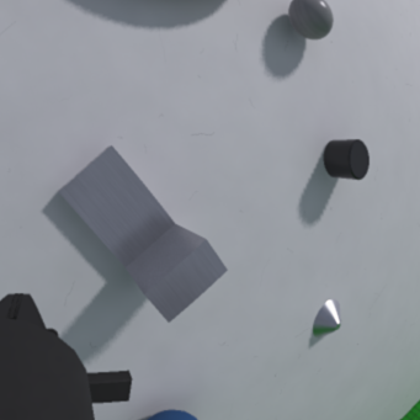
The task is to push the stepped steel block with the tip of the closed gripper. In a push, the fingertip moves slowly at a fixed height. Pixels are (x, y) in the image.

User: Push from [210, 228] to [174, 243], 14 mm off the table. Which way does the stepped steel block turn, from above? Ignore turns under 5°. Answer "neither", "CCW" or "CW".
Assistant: CW
